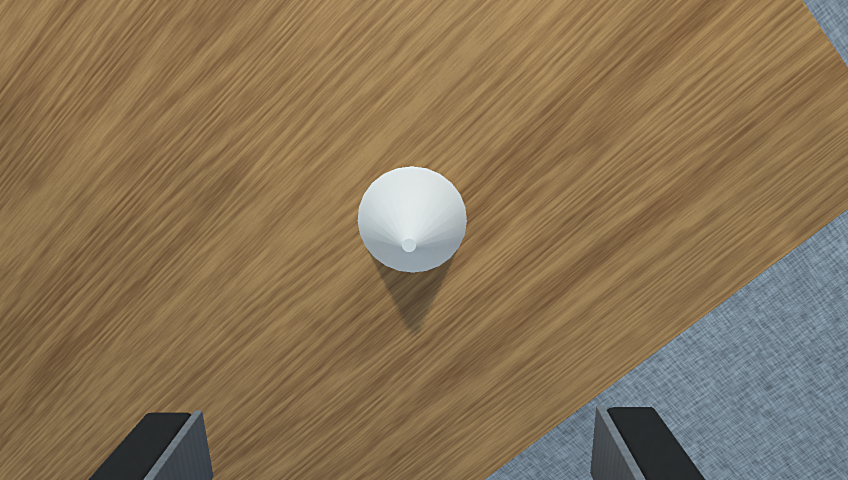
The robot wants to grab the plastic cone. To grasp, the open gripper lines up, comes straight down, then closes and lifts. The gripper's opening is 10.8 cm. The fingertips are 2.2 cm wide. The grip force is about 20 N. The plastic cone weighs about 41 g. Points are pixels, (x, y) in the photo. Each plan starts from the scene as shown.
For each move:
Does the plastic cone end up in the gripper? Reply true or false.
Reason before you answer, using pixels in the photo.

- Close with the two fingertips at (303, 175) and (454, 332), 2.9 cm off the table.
Way in: clear.
The fingers overlap it by 1.0 cm from their tips.
They meet a corner or a slope.
That's too steep for friction to hold.
Answer: false

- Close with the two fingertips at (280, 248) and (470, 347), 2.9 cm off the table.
Way in: clear.
Between the pads: nothing. They close 1.4 cm to the side of it.
Answer: false
